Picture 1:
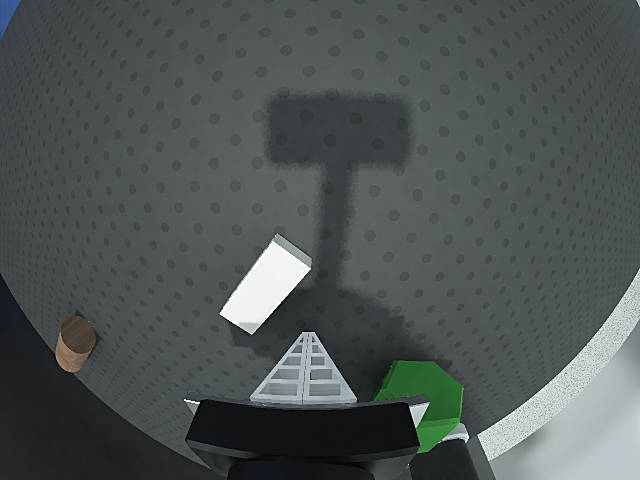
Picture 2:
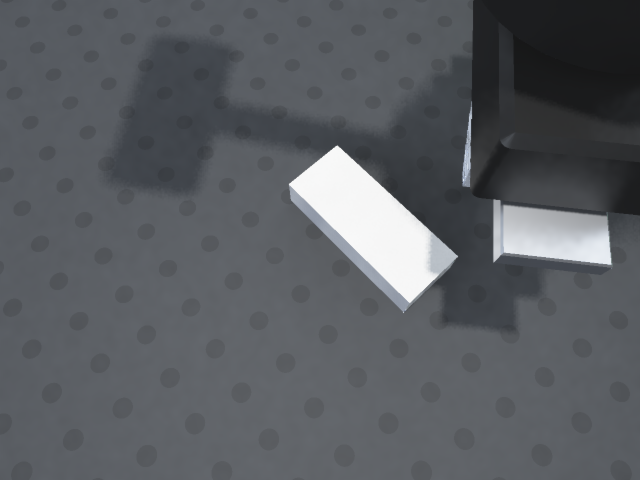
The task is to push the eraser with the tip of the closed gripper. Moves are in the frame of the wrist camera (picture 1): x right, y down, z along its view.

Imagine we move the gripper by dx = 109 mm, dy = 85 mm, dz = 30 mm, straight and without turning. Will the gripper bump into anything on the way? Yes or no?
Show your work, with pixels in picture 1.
Path of the gripper's tip: (309, 338) to (431, 401)
Height above the table: 6 mm to 6 mm
After 42 mm, a finger hits the dumbbell at (376, 397).
Answer: Yes

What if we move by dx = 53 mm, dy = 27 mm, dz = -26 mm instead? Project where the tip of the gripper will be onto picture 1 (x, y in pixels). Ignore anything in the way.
(398, 391)

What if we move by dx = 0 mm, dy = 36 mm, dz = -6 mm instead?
(309, 389)
